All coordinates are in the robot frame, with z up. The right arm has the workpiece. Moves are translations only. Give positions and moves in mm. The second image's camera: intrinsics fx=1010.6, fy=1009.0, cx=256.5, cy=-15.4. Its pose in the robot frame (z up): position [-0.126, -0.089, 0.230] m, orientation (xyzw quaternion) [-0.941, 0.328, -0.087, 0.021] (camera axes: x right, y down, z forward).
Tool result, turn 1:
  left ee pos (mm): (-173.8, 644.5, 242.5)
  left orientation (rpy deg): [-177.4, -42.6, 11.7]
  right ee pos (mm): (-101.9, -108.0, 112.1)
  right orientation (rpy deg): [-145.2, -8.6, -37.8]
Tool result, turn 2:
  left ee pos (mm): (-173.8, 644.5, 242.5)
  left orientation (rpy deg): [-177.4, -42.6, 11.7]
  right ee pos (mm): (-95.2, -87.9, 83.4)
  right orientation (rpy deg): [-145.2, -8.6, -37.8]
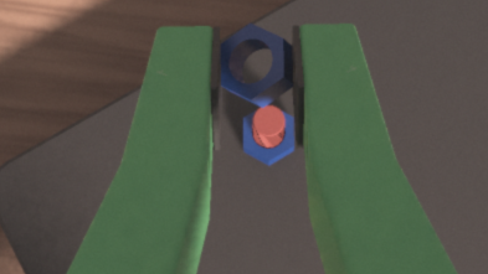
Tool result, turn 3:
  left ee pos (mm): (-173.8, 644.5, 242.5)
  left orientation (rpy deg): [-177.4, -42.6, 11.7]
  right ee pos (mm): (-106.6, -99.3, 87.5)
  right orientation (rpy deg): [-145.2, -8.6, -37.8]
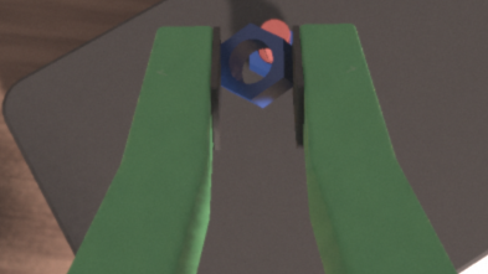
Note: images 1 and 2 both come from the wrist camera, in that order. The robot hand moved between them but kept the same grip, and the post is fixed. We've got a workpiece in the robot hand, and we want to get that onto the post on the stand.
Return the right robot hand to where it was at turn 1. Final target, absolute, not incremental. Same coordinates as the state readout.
(-101.9, -108.0, 112.1)
